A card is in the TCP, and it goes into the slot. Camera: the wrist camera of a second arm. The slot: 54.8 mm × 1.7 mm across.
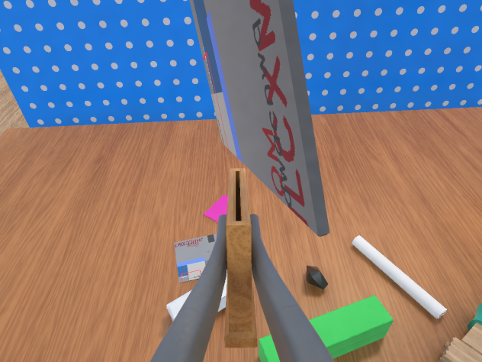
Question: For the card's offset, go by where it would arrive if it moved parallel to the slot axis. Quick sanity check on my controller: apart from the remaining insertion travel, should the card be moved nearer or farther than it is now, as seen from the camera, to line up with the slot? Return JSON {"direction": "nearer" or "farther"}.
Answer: {"direction": "farther"}

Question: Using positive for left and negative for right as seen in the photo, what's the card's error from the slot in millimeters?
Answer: -2 mm

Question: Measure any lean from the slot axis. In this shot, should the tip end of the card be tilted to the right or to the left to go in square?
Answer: It should be tilted to the left.
